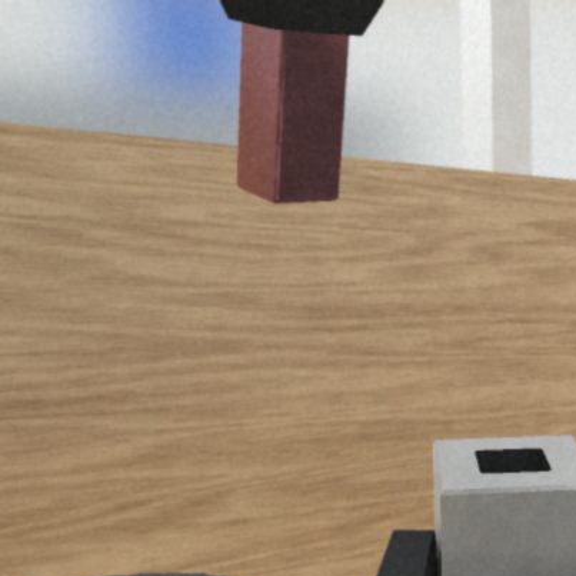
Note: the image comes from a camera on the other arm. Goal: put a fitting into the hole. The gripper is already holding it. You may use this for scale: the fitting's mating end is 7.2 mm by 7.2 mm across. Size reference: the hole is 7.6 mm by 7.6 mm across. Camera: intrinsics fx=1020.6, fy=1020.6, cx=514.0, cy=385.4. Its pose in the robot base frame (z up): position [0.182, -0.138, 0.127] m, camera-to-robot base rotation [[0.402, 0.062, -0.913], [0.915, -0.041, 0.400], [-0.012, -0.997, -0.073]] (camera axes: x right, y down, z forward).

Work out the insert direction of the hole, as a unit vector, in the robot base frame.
[-0.19, 0.07, -0.98]
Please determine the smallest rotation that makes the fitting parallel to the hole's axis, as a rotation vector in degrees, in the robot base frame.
[4, -8, -1]
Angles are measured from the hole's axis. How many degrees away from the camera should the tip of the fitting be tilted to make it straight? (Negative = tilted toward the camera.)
-7°
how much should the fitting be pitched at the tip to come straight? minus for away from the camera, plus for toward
+7°
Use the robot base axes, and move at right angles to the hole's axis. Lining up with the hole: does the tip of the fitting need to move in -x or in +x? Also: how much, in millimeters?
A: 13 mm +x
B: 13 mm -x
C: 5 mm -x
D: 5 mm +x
D
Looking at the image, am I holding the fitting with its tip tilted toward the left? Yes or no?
Yes
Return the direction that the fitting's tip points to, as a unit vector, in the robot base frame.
[-0.33, -0.01, -0.94]
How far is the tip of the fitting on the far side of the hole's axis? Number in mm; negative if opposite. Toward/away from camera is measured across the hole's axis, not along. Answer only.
-2
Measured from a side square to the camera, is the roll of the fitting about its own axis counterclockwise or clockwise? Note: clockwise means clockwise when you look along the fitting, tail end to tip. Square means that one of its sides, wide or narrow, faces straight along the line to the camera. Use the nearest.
Counterclockwise
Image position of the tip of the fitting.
[287, 194]
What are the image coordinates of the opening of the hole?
[512, 460]
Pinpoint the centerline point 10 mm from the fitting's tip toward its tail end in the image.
[293, 86]
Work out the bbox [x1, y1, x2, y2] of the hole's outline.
[474, 447, 552, 474]
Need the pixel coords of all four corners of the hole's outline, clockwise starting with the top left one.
[474, 450], [542, 447], [552, 471], [480, 474]
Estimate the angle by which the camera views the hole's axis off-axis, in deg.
70
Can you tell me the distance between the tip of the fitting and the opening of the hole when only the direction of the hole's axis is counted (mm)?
28
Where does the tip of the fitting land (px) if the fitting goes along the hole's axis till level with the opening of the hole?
[303, 473]
